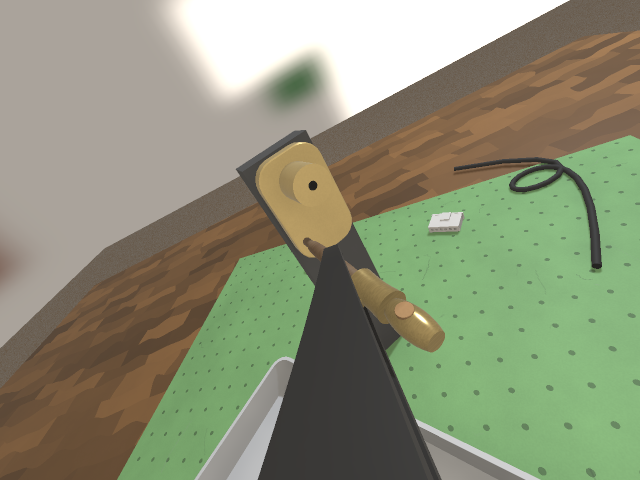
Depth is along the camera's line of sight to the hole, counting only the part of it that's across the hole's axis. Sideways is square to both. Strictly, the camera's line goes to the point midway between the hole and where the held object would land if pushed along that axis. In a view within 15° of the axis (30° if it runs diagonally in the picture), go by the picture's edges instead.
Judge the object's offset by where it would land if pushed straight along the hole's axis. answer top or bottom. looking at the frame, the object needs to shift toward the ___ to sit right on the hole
top
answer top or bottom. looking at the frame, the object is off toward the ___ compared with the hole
bottom
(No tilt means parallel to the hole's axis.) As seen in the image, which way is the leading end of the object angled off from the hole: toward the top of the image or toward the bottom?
top
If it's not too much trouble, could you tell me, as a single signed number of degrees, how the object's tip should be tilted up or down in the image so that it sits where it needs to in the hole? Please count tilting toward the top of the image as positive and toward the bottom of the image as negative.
-2°
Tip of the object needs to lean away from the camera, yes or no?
Yes
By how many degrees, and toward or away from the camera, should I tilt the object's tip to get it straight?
3 degrees, away from the camera.
